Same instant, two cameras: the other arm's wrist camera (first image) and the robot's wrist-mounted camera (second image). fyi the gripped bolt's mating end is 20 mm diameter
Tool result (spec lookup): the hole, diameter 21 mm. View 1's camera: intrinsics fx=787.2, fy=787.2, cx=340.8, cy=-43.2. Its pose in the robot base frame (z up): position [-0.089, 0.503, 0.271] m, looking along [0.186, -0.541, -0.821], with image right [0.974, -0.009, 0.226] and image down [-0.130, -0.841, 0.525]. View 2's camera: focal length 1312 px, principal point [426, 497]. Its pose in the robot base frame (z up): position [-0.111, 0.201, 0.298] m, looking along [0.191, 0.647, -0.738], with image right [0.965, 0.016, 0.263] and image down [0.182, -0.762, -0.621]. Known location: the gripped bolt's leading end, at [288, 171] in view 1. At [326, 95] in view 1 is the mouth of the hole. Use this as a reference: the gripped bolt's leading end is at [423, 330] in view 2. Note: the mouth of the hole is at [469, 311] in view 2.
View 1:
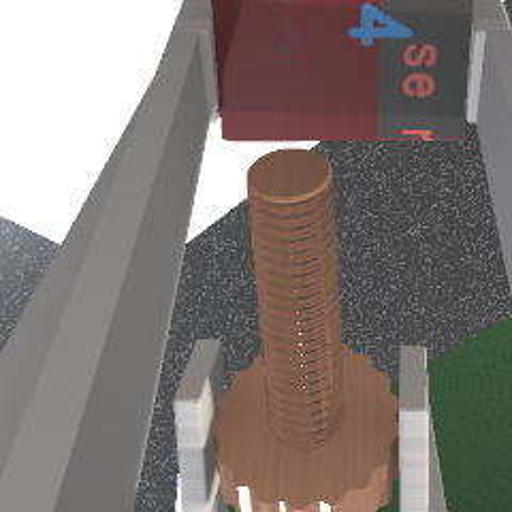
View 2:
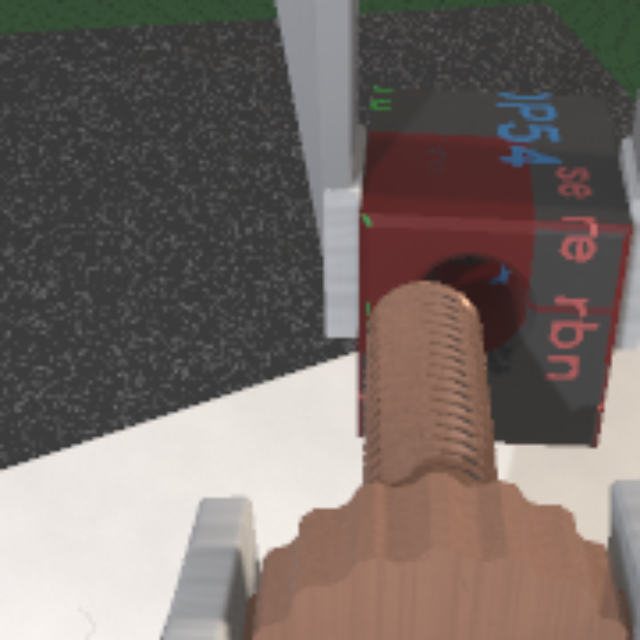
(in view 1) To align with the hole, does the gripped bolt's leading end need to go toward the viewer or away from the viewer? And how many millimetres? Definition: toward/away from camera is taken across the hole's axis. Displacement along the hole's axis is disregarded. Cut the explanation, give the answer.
5.4 mm away

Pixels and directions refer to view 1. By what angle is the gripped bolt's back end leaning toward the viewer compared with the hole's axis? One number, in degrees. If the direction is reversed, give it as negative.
2.8

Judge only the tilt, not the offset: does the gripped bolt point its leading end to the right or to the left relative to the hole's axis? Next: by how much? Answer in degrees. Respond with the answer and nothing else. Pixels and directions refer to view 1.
1.9 deg left

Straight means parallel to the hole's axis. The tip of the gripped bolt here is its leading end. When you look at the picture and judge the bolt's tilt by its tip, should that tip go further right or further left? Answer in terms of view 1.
The tip should go further right.
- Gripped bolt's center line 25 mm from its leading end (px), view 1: [295, 261]
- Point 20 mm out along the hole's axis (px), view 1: [327, 169]
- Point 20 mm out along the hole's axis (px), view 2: [471, 374]
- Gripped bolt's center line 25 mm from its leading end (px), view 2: [427, 410]
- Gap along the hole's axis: 15.9 mm
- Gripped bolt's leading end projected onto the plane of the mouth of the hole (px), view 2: [425, 282]
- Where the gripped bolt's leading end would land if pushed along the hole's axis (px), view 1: [286, 111]

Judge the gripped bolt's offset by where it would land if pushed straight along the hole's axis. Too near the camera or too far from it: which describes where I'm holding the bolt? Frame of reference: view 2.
Too near the camera.
